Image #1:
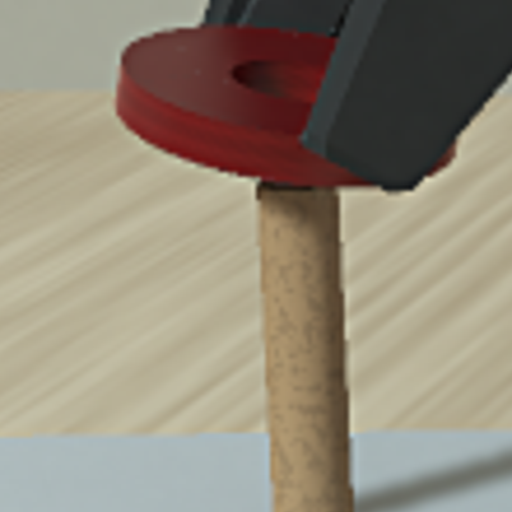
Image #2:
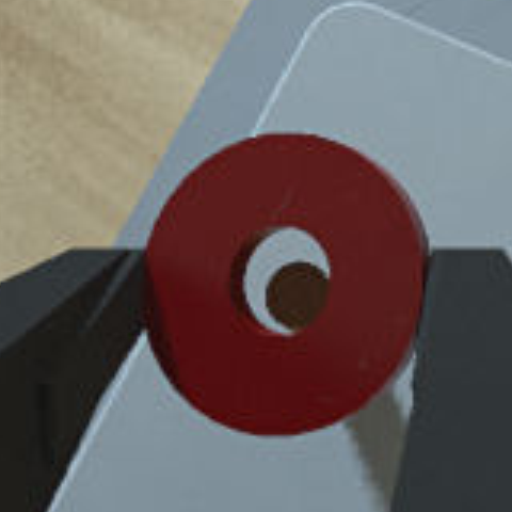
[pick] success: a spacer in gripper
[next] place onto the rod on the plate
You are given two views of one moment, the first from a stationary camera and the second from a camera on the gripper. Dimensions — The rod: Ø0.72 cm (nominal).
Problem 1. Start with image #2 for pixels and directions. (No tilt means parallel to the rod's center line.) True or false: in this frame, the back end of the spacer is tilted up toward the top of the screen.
False
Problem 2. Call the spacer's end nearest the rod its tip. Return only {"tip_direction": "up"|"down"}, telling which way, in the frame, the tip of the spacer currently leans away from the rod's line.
{"tip_direction": "up"}
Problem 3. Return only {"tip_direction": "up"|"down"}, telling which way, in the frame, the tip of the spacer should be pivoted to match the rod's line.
{"tip_direction": "down"}
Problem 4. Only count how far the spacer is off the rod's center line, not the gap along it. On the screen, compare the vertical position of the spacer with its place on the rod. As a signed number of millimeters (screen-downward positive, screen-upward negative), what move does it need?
+1 mm
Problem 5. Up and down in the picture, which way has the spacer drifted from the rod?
Up
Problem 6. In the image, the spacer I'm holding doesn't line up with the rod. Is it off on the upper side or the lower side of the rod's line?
upper
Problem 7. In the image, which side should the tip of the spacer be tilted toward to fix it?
Left
